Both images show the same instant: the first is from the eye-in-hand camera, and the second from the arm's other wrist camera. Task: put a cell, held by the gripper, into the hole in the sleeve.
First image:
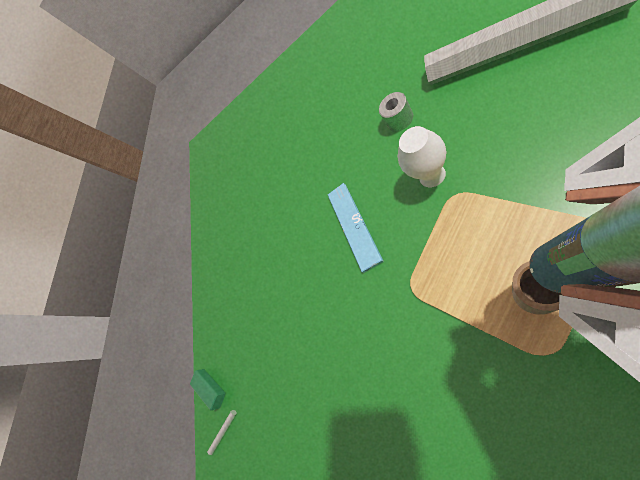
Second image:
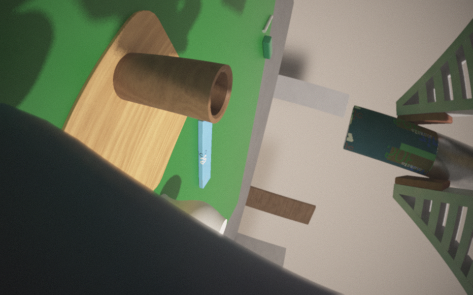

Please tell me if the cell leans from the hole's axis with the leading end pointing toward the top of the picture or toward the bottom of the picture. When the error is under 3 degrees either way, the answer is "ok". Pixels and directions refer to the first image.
ok
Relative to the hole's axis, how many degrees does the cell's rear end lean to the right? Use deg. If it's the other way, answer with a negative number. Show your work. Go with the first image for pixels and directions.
Leading end at [560, 267]
20 mm back along its center line: [603, 251]
If it were straight, that would be at [573, 250]
The difference has a component of 29.4 px to the right
At about 6.45 px/mm, that's 29.4 / 6.45 = 4.6 mm
Its rear end leans asin(4.6 / 20) = 13° that way, so its leading end points to the left
Final answer: 13
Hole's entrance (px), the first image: [543, 284]
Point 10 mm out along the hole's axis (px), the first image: [546, 280]
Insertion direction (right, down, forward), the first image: [0.56, 0.25, 0.79]
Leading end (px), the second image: [348, 126]
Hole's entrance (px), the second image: [221, 94]
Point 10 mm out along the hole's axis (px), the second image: [250, 101]
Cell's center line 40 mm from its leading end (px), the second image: [454, 163]
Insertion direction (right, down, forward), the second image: [-0.94, -0.28, 0.21]
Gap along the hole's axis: 42.5 mm
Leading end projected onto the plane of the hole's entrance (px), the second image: [221, 92]
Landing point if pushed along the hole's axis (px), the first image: [545, 285]
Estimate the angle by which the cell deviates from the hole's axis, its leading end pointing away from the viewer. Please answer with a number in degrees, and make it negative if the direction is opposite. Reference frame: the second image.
13
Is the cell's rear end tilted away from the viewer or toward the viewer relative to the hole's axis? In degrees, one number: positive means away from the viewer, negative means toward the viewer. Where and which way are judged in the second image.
-13
